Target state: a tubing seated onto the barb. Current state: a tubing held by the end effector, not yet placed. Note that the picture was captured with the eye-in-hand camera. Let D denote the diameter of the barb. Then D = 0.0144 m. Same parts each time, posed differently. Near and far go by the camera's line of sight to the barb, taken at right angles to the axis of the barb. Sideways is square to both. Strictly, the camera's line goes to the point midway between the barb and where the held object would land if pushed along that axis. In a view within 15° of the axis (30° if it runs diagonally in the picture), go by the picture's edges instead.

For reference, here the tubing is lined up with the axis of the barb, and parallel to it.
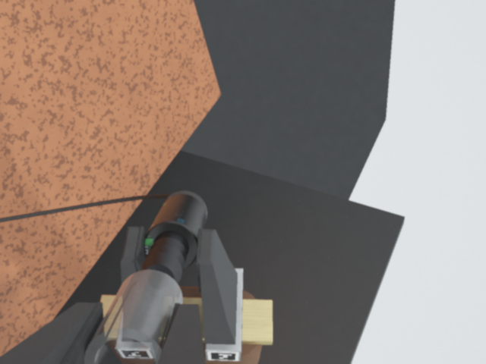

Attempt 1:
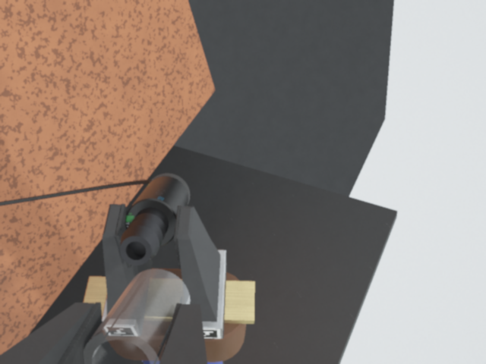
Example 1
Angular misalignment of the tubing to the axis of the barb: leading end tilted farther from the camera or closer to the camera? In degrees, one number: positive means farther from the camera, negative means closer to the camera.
-4.3
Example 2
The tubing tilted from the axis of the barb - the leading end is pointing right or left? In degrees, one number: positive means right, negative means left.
4.9
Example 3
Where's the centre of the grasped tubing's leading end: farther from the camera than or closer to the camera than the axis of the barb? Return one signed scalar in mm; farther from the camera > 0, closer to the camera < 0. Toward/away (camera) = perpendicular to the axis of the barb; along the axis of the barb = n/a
0
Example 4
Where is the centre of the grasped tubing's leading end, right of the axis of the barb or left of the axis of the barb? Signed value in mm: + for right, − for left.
13
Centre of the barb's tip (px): (135, 250)
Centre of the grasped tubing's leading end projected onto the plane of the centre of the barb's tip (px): (170, 266)

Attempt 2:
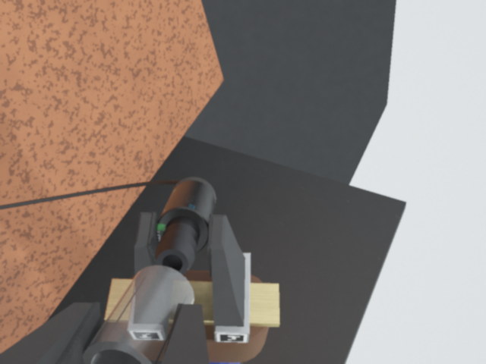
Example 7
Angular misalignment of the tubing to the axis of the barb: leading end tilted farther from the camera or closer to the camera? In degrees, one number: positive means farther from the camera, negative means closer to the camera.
-10.5
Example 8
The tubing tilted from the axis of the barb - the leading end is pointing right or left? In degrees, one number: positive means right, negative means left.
7.3
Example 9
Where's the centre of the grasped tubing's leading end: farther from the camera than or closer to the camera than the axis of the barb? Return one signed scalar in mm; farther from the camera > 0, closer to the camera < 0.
0
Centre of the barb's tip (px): (172, 263)
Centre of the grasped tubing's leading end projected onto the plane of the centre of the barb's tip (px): (172, 264)

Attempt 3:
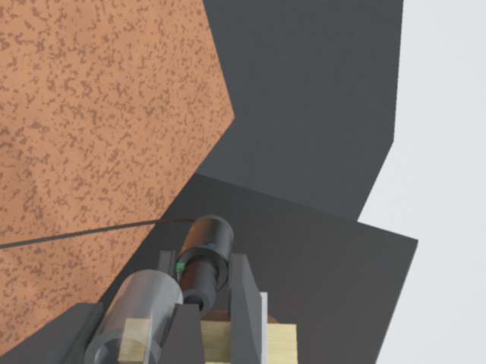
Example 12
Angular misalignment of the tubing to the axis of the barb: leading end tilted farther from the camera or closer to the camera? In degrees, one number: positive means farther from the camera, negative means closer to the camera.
-2.2
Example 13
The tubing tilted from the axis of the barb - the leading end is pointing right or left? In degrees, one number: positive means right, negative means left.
-1.8
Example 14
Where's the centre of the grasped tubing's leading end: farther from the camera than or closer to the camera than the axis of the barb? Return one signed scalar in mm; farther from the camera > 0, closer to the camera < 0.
-4
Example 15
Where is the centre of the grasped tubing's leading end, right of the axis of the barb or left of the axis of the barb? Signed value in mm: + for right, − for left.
-14
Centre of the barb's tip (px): (193, 304)
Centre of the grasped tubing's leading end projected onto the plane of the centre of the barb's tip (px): (159, 281)

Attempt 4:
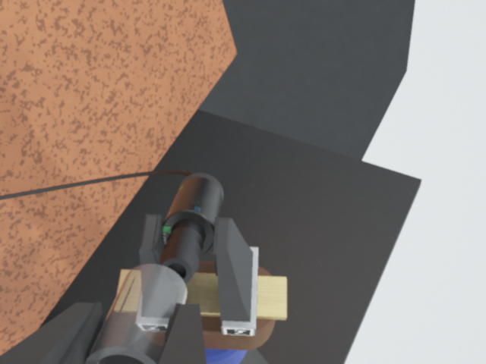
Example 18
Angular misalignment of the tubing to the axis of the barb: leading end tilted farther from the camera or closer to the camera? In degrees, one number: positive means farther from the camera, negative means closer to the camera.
-6.9
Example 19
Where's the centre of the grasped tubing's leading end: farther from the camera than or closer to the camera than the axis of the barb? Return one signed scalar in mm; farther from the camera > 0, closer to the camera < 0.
-3
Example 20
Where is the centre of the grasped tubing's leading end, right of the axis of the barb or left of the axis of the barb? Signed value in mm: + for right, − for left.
-5
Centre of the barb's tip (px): (176, 272)
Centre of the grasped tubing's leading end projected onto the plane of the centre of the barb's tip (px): (166, 260)

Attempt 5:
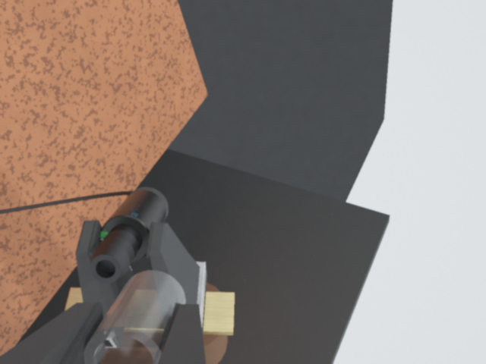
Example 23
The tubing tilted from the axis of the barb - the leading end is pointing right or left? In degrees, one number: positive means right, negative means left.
2.6
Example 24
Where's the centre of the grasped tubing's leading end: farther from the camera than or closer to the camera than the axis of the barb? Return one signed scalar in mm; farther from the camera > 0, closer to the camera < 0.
-11
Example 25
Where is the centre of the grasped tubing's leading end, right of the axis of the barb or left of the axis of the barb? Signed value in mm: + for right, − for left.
19
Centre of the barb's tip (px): (105, 269)
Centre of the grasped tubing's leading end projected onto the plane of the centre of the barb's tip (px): (166, 267)

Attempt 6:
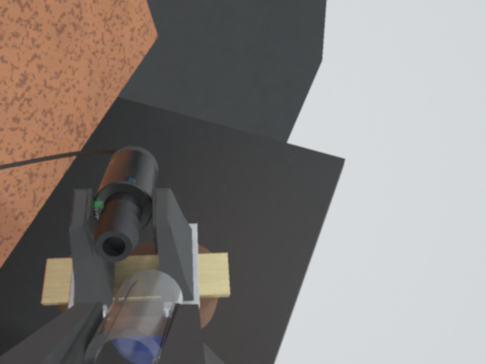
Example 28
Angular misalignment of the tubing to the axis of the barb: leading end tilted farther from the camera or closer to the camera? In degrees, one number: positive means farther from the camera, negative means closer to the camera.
5.3
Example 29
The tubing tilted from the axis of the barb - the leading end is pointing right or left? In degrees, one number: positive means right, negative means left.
9.1
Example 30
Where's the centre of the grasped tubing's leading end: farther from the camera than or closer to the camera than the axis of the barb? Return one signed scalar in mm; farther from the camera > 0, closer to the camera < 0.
11
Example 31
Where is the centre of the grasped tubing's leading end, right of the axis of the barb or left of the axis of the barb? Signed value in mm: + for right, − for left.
14
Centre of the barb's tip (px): (113, 246)
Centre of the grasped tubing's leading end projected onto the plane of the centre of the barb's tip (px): (152, 282)

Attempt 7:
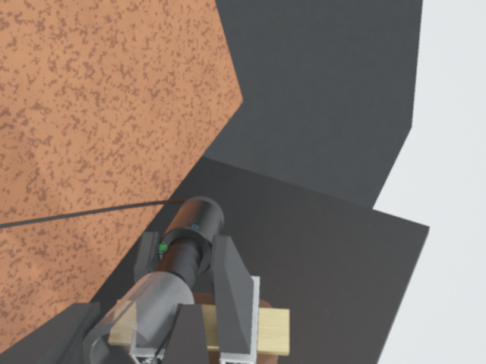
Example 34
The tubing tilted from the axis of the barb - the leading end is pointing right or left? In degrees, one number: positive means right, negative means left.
7.2
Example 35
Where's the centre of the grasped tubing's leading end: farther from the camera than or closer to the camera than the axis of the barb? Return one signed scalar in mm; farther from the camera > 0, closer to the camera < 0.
0
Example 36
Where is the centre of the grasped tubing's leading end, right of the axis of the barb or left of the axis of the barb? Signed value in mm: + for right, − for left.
0
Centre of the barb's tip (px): (170, 286)
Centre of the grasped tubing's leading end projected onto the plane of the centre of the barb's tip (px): (170, 286)
